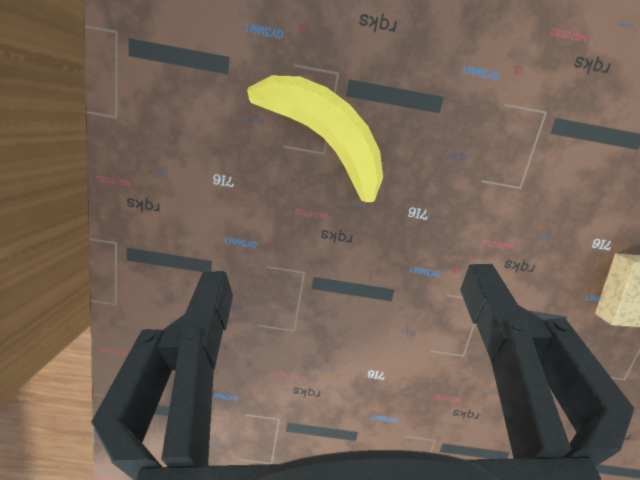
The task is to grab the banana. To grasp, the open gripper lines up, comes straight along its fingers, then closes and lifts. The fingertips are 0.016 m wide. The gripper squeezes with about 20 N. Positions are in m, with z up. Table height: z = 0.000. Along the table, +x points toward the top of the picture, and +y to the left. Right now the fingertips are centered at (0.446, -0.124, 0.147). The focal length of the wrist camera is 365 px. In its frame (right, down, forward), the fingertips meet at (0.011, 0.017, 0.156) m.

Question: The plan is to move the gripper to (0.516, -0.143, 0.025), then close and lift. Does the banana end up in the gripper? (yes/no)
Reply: no

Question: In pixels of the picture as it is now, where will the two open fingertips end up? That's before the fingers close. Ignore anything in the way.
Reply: (290, 116) and (435, 112)
